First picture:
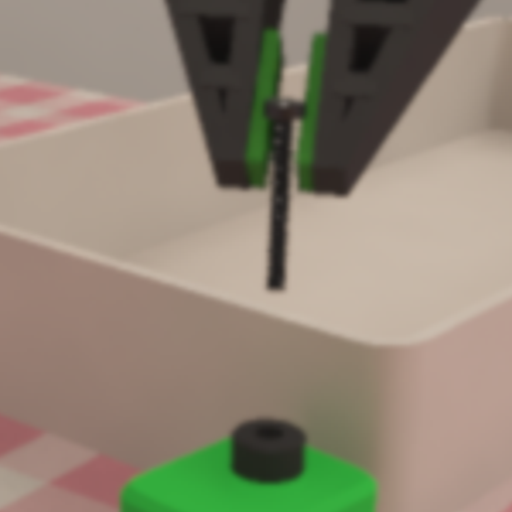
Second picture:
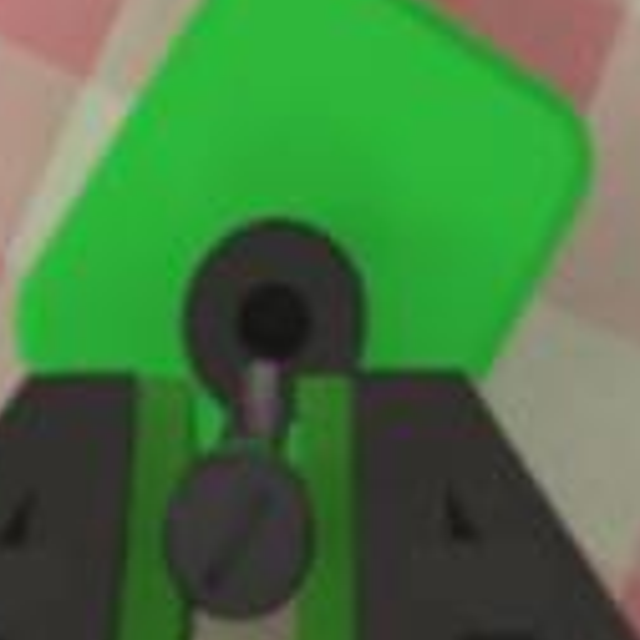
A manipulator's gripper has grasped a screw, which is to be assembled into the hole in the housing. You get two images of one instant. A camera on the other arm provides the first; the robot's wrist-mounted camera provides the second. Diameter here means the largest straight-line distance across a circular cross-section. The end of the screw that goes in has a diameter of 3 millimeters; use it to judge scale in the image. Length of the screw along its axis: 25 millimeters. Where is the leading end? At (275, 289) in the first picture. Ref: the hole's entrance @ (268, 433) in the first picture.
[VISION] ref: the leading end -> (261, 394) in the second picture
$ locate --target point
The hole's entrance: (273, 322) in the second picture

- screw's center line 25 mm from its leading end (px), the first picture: (285, 103)
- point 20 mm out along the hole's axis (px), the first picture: (274, 299)
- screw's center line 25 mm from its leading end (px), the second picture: (238, 534)
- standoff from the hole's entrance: 0.021 m
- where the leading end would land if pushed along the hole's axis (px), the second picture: (276, 352)
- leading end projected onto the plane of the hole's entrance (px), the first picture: (269, 428)

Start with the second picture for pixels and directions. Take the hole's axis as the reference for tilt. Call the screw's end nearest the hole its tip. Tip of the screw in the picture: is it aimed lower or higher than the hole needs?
higher

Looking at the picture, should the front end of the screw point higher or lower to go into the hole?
lower

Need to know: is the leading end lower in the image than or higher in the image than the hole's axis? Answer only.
lower

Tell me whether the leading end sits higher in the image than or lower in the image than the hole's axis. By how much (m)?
lower, 0.002 m

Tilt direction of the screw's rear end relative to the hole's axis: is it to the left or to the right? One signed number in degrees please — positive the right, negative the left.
0
